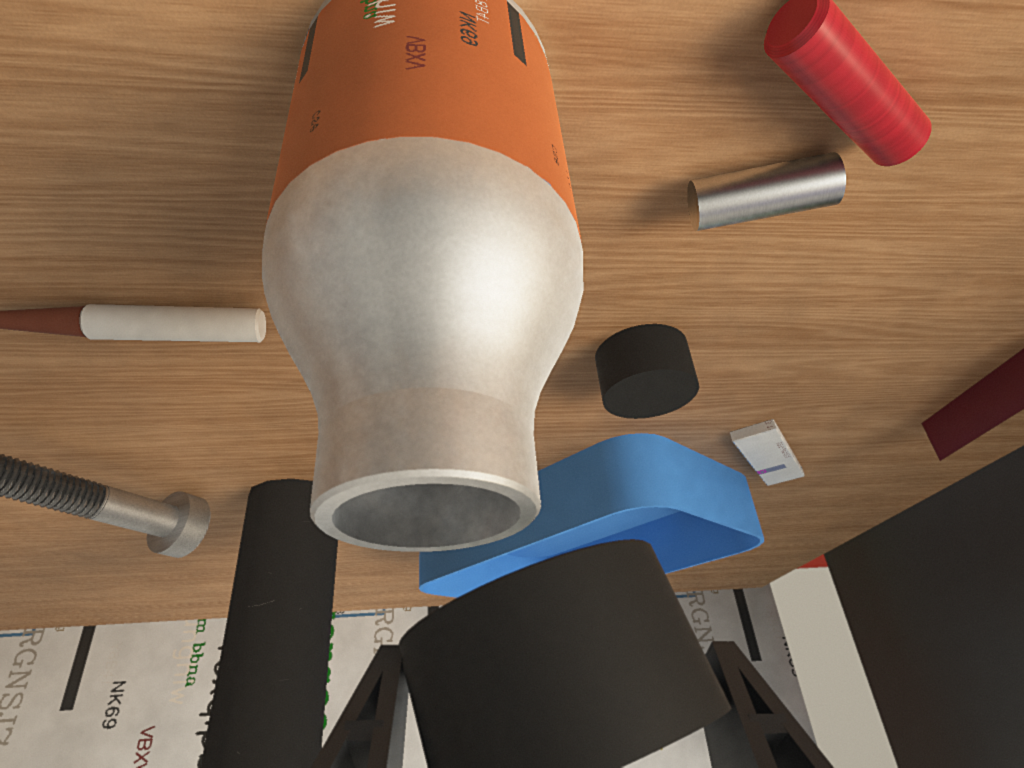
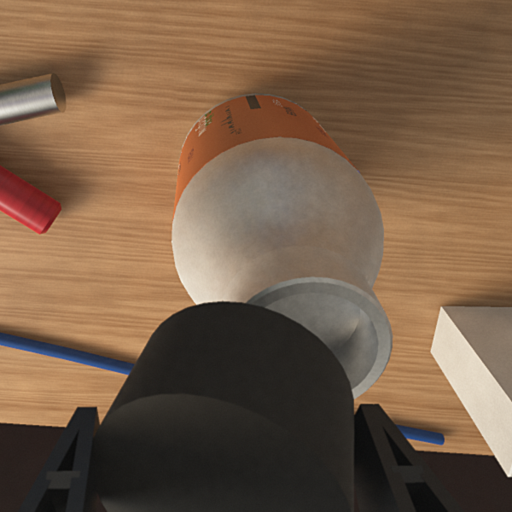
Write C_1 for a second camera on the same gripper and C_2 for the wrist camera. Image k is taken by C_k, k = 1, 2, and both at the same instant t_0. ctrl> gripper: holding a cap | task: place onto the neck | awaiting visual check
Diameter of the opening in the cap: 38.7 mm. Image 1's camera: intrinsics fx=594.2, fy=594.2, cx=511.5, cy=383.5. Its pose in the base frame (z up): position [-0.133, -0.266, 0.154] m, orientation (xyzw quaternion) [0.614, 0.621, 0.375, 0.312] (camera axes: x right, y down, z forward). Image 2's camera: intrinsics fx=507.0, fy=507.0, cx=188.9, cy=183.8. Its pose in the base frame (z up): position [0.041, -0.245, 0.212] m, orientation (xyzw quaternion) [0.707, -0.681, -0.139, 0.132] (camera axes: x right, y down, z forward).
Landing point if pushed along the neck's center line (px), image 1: [521, 516]
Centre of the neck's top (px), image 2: [307, 351]
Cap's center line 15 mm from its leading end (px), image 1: [565, 698]
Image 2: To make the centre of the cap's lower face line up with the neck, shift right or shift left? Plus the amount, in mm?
15.2 mm right
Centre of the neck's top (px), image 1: [428, 519]
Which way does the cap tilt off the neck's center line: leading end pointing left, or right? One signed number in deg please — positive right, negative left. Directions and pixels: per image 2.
16
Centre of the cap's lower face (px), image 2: [242, 391]
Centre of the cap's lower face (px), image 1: [528, 598]
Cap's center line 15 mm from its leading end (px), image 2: [225, 454]
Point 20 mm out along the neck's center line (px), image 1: [428, 648]
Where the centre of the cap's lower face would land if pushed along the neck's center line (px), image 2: [237, 345]
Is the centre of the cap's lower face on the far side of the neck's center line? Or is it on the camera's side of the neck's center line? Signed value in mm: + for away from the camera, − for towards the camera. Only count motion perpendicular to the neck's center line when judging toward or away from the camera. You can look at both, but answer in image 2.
-4.8
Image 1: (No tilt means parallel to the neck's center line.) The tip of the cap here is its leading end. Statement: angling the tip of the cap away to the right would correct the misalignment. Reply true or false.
true
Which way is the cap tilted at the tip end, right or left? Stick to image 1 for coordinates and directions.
Left
